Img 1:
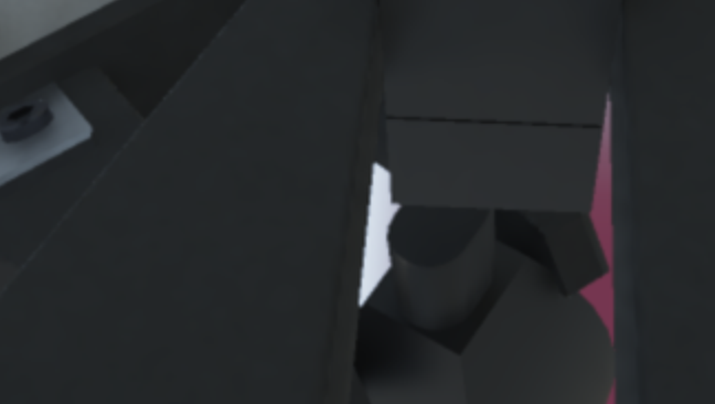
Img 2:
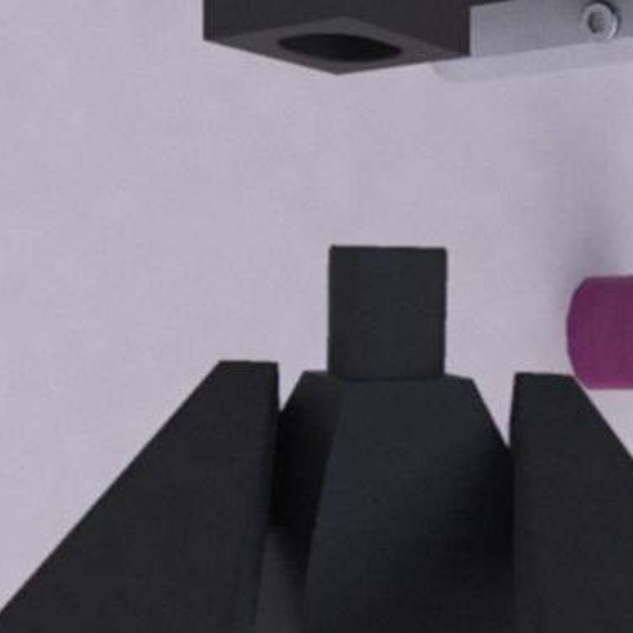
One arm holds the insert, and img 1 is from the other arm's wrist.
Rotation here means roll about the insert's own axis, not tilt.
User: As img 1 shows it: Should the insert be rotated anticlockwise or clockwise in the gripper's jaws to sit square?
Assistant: clockwise

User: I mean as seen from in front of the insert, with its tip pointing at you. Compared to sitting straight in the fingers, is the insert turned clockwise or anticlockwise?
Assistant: anticlockwise

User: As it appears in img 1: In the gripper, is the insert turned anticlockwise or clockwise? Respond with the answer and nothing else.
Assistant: anticlockwise
